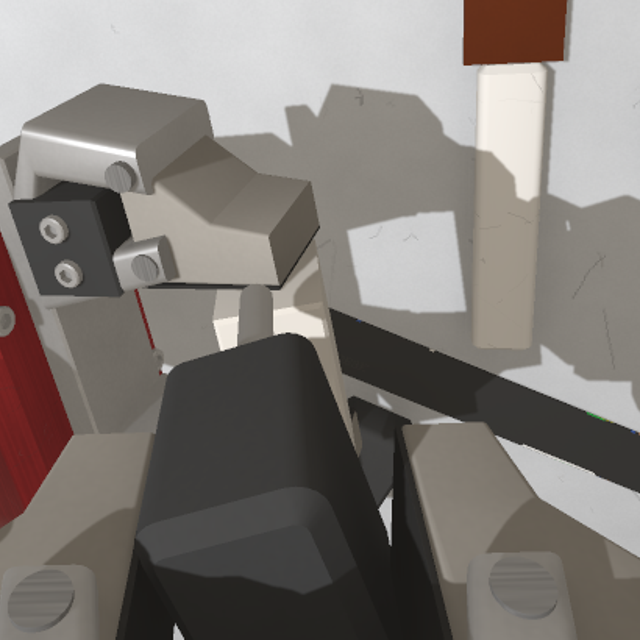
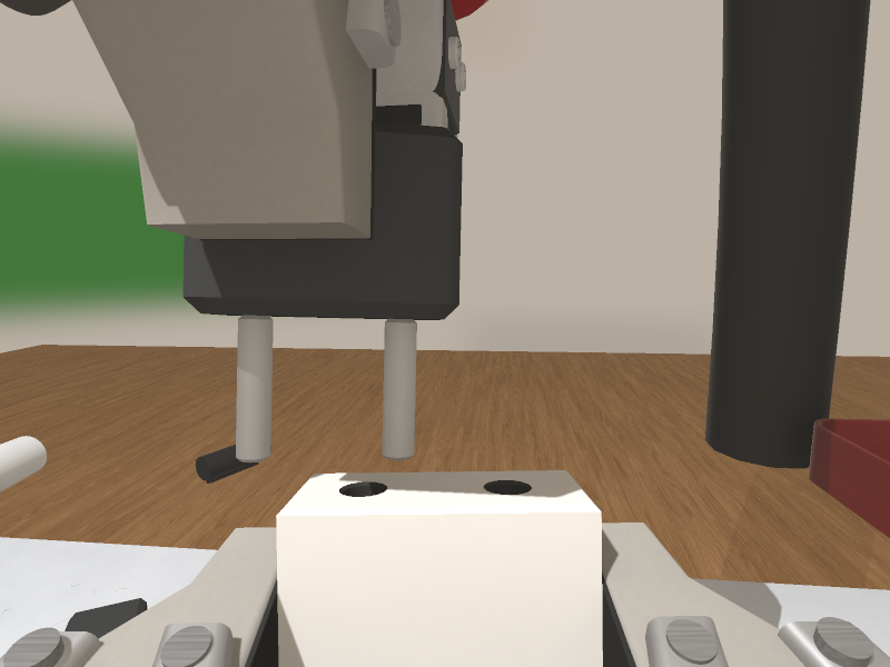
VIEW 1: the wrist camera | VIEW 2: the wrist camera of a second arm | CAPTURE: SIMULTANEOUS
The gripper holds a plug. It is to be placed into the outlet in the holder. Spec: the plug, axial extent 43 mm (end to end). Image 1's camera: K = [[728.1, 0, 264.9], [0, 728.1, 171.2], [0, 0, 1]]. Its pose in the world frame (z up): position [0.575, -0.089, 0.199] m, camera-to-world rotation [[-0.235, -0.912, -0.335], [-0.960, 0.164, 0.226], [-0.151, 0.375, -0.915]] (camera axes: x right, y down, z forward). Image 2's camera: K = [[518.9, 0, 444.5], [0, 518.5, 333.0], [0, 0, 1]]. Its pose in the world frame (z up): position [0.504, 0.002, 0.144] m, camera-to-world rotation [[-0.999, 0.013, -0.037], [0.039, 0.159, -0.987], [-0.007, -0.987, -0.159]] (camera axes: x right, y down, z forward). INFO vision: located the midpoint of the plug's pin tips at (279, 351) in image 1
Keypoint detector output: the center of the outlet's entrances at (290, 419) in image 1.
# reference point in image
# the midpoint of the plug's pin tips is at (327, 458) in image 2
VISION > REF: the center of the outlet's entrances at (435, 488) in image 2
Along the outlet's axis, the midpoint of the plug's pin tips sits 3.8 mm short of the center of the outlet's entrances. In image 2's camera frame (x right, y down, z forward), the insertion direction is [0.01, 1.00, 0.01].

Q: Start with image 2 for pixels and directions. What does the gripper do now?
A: Roll the plug 7.9 deg clockwise, as seen from its tail end. Shift the plug 14.2 mm right and 3.0 mm closer to the camera. Then slide it straight in.
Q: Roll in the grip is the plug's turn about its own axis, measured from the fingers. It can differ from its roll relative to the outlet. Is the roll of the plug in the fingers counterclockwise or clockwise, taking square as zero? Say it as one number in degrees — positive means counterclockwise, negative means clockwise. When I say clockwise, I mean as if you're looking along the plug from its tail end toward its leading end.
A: 17.2
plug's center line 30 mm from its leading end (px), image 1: (284, 534)
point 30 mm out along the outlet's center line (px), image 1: (296, 598)
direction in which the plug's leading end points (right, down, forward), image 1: [0.00, -0.38, 0.93]
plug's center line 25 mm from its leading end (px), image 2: (330, 272)
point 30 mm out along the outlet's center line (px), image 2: (432, 260)
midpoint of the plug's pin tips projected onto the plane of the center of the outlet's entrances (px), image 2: (327, 486)
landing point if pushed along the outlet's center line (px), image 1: (279, 336)
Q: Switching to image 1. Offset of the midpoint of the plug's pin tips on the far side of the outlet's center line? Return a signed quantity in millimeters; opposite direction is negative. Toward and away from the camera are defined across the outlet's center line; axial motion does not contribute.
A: -14.5
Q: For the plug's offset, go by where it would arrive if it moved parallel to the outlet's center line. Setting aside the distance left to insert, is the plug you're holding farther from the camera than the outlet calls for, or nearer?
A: Nearer
